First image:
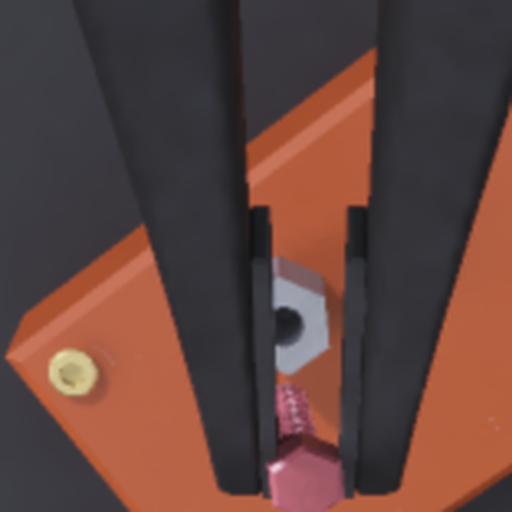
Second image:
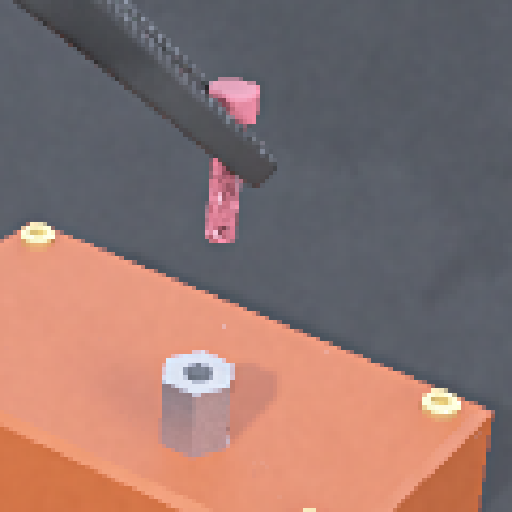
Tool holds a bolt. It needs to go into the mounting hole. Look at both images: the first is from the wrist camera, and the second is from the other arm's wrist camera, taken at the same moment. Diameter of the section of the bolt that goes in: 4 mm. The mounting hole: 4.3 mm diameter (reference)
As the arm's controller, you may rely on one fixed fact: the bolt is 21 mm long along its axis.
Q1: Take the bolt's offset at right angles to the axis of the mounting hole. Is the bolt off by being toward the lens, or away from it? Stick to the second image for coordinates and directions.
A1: Away from the lens, 0.7 mm.
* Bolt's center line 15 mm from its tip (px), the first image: (301, 460)
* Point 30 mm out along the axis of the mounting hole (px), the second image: (208, 177)
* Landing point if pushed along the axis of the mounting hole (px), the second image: (212, 370)
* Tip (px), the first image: (286, 402)
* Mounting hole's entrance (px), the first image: (284, 326)
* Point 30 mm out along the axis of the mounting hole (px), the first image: (287, 409)
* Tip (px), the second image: (220, 236)
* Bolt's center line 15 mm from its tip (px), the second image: (230, 129)
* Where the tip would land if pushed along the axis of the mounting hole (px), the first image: (284, 345)
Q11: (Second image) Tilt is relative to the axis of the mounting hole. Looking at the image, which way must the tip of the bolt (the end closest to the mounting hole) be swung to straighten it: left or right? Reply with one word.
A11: right
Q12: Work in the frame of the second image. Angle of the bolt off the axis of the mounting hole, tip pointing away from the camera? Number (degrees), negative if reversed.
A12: -6
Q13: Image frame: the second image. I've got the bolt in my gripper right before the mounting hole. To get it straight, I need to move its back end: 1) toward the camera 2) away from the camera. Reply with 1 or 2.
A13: 1
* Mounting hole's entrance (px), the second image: (198, 372)
